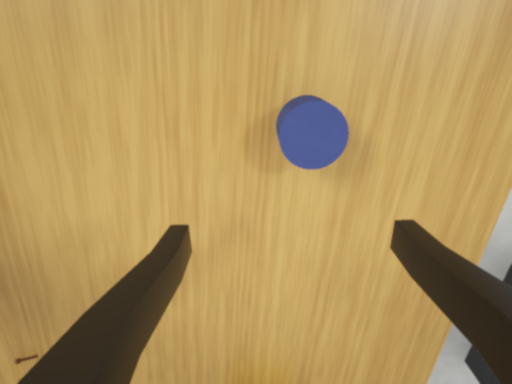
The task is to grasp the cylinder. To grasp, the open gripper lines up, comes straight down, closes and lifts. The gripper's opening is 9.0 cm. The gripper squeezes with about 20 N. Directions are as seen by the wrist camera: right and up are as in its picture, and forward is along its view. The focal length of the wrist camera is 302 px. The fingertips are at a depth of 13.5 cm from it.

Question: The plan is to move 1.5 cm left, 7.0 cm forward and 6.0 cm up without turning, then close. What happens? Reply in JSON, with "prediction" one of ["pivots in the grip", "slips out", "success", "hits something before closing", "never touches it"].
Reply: {"prediction": "hits something before closing"}

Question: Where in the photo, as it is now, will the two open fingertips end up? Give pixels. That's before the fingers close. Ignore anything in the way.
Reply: (190, 135) and (323, 131)

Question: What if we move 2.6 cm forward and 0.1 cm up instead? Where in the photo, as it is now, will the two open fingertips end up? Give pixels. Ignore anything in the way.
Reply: (200, 228) and (370, 225)

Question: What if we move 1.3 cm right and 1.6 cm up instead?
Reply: (218, 202) and (420, 197)

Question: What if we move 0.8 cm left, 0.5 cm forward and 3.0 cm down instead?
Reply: (175, 301) and (370, 298)

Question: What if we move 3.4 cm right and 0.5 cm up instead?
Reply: (267, 227) and (469, 223)
